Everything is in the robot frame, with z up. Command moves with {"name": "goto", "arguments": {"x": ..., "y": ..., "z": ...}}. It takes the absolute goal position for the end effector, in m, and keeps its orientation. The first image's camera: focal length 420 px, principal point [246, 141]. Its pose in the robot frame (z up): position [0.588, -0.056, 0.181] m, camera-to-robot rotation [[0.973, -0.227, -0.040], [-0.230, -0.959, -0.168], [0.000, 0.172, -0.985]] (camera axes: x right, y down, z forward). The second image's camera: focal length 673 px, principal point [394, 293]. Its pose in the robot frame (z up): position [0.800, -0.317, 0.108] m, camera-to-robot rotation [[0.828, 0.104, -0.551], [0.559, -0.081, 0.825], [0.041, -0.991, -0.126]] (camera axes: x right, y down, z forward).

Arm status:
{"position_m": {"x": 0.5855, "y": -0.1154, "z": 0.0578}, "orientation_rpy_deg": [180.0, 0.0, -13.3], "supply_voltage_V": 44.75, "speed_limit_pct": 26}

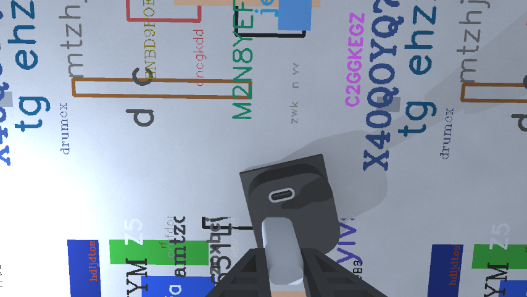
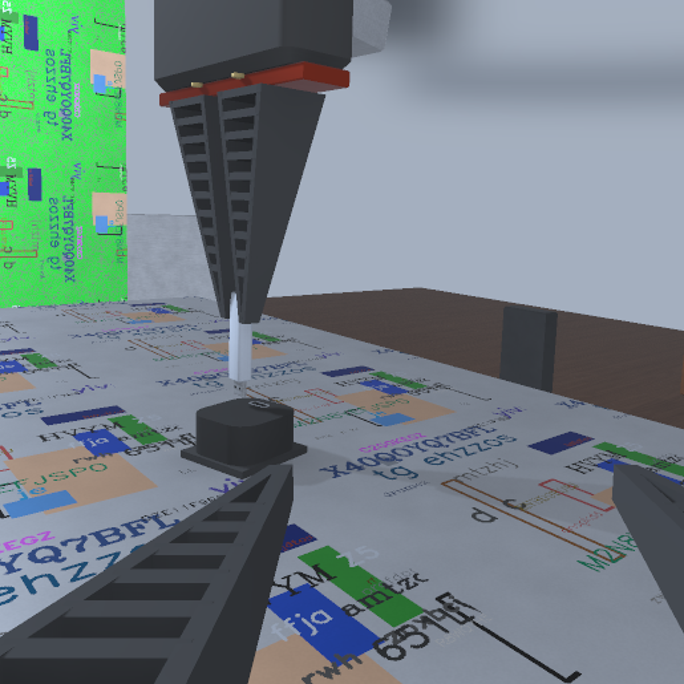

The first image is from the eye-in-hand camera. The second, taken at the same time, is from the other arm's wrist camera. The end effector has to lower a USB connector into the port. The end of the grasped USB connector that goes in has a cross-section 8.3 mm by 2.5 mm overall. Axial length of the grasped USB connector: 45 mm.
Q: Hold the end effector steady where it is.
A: {"name": "goto", "arguments": {"x": 0.5855, "y": -0.1154, "z": 0.0578}}
